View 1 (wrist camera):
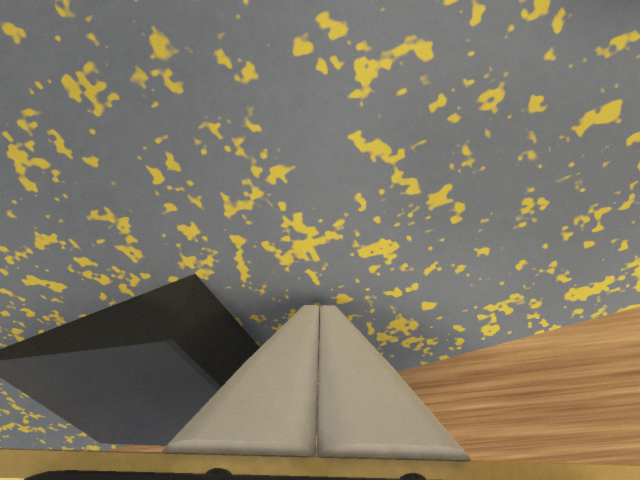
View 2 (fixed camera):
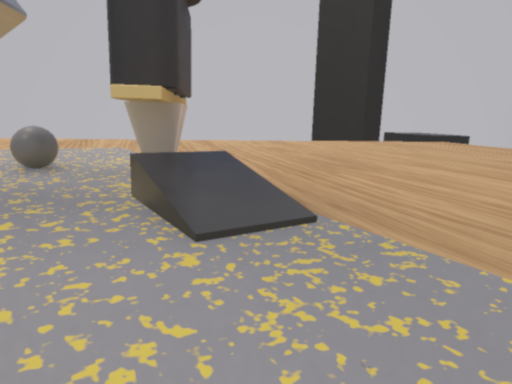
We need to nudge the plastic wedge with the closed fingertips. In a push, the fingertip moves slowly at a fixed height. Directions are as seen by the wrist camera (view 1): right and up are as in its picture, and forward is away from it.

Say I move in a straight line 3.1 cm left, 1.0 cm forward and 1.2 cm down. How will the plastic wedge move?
It slides along with almost no turn.

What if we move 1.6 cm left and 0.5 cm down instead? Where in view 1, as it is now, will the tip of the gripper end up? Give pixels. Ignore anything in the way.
(262, 336)
